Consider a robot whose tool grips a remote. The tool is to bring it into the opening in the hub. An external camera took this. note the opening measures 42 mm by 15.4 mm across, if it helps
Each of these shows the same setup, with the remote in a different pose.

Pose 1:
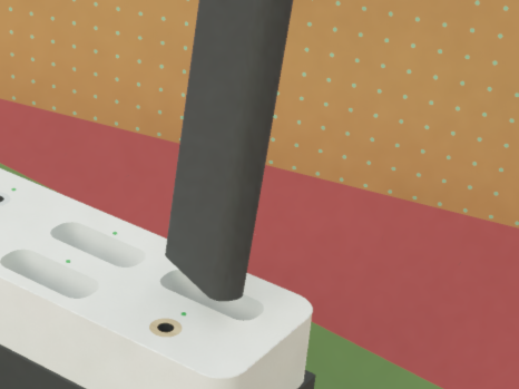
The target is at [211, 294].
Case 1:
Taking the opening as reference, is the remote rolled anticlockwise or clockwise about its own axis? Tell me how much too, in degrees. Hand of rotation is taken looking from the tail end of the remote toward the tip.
Clockwise, 25°
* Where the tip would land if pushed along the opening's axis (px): [201, 295]
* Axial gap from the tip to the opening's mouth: 9.1 mm

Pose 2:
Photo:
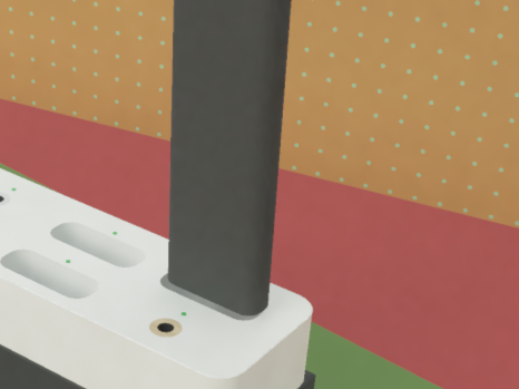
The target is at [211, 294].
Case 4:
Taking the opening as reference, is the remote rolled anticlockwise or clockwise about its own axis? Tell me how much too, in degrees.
Clockwise, 2°
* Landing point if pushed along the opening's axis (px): [216, 296]
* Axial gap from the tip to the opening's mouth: 2.1 mm

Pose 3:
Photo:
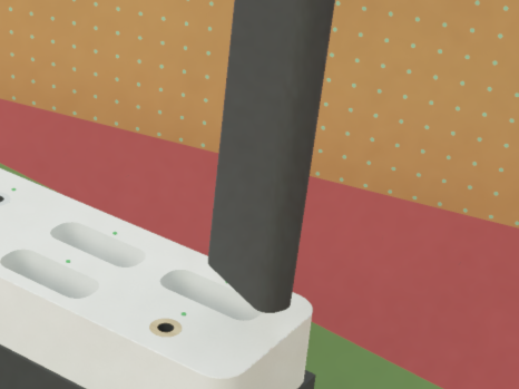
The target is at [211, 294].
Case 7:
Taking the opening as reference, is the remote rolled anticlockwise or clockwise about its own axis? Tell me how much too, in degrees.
Clockwise, 25°
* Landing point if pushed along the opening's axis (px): [244, 316]
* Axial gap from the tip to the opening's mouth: 14.1 mm

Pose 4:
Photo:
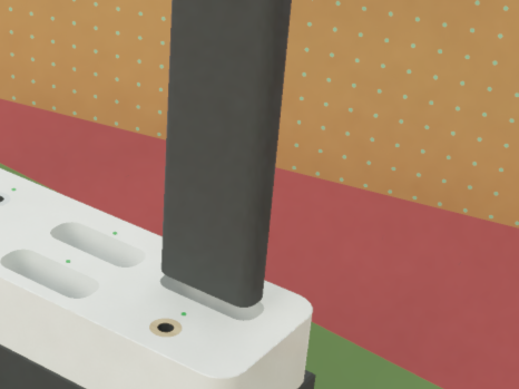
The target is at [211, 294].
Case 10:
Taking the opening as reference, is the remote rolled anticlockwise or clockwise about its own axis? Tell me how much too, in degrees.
0°
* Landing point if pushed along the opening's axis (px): [210, 294]
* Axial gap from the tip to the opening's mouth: 5.0 mm

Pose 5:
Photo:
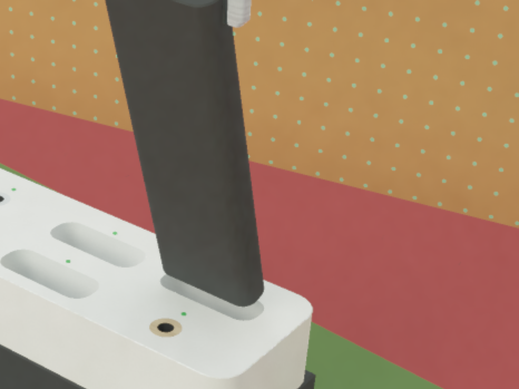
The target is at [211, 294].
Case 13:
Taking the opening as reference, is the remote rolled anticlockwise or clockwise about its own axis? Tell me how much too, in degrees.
0°
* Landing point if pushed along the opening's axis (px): [211, 294]
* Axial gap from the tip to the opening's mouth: 7.0 mm

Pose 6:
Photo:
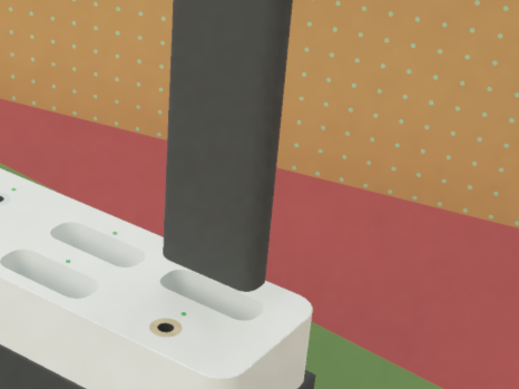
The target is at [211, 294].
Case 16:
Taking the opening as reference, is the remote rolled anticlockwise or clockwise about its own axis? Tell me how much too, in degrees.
0°
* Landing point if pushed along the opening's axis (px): [211, 294]
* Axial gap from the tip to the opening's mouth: 11.5 mm

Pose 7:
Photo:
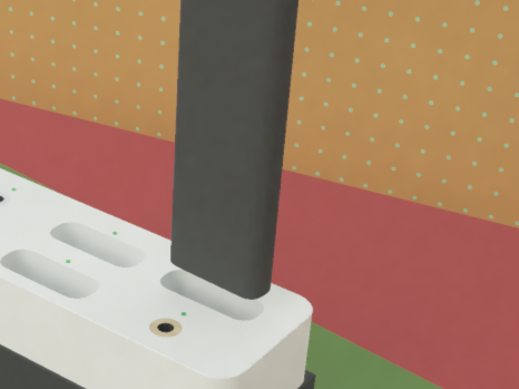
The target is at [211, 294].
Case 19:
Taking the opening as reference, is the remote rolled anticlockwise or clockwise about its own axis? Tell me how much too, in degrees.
Clockwise, 3°
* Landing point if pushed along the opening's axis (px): [218, 293]
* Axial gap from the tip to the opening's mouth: 8.5 mm

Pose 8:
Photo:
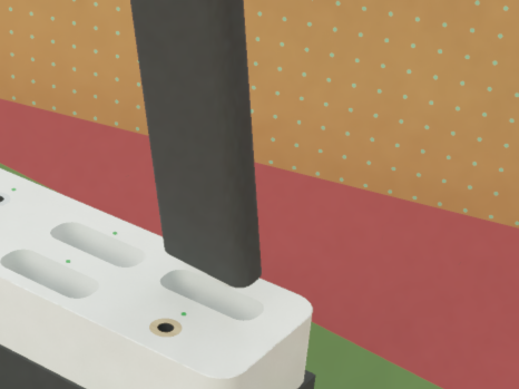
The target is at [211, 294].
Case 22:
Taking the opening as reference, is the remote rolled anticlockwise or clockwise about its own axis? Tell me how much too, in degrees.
Clockwise, 6°
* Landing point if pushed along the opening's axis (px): [210, 289]
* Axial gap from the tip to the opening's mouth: 12.6 mm
